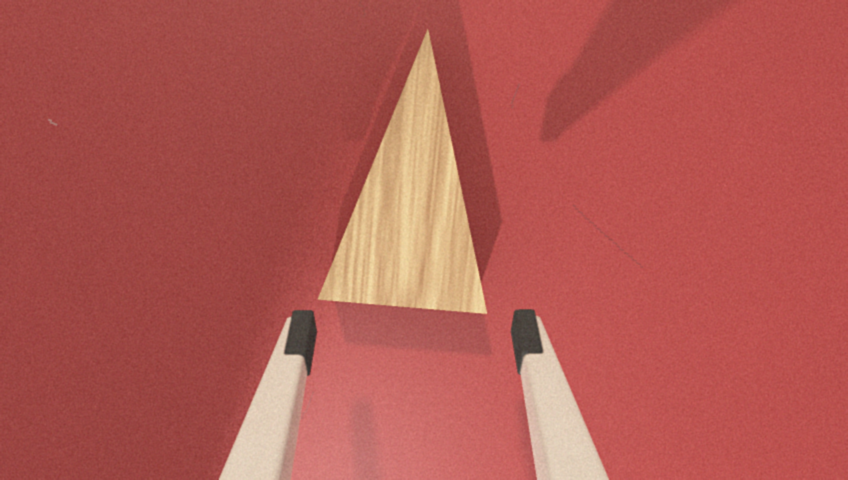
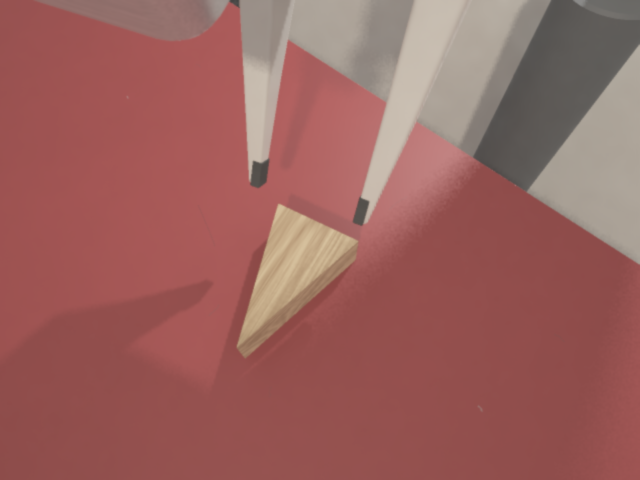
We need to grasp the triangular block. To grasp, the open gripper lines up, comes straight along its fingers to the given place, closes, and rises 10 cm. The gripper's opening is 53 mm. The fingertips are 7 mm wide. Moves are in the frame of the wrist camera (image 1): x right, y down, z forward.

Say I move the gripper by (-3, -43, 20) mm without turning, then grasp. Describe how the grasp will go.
It's held firmly, and lifts cleanly.
